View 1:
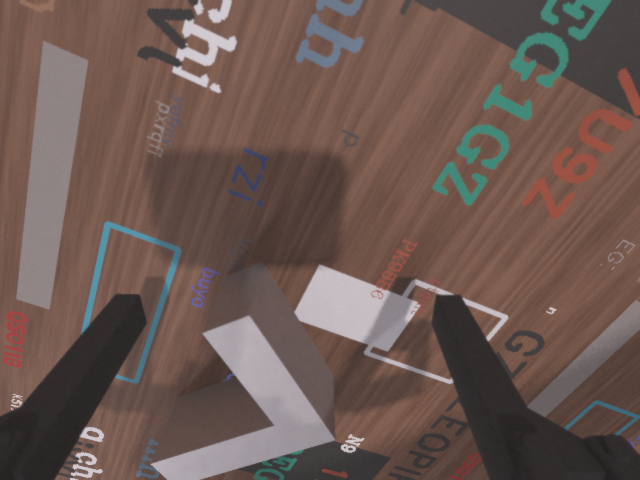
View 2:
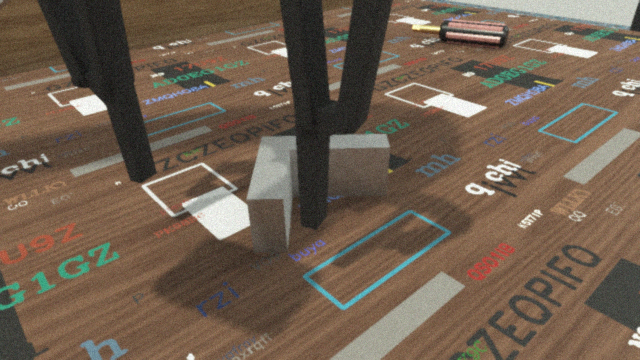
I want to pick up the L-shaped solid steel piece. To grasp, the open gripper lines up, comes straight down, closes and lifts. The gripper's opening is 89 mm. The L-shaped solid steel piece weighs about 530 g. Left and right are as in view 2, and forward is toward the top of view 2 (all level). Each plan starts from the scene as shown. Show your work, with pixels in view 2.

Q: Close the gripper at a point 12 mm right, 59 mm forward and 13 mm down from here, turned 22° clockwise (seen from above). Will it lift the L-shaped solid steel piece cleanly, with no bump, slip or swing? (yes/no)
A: Open fingertips: [223, 136] and [313, 188]
Their height above the table: 19 mm
Way in: clear.
The fingers overlap it by 13 mm from their tips.
Width at the pads: 29 mm
Once gripped, the pads press on it about 20° from head-on.
Weight: about 530 g
Center of mass: [305, 178], 18 mm horizontally from the middle of where it's gripped
The pads can hold that.
Answer: yes

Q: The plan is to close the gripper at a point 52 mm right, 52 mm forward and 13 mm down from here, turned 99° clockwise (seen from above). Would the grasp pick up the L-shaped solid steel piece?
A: Open fingertips: [283, 200] and [367, 135]
Their height above the table: 19 mm
Way in: a finger hits the L-shaped solid steel piece at [284, 187].
Answer: No.
